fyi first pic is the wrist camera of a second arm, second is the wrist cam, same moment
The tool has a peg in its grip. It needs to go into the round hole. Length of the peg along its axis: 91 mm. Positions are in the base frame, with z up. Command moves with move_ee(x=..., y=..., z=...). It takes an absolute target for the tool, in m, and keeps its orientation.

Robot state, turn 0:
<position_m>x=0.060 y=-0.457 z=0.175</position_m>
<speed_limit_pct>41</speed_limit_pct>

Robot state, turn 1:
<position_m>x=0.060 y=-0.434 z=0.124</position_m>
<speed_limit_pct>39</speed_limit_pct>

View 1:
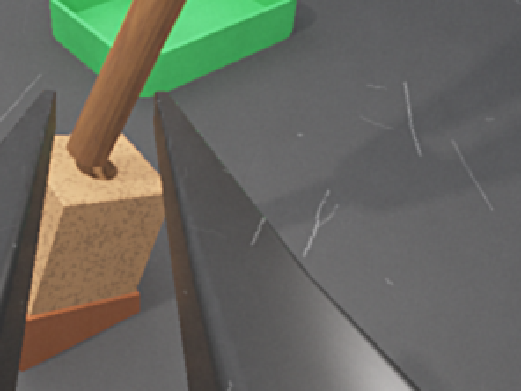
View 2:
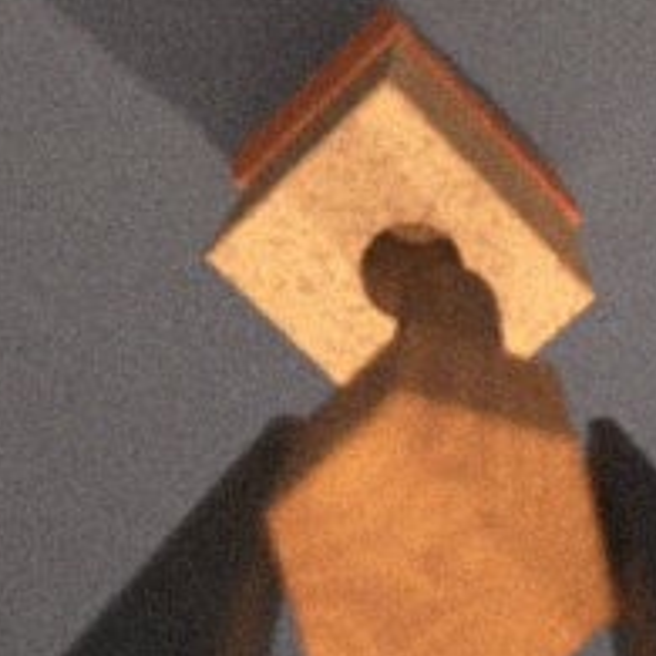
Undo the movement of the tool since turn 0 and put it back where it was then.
move_ee(x=0.060, y=-0.457, z=0.175)
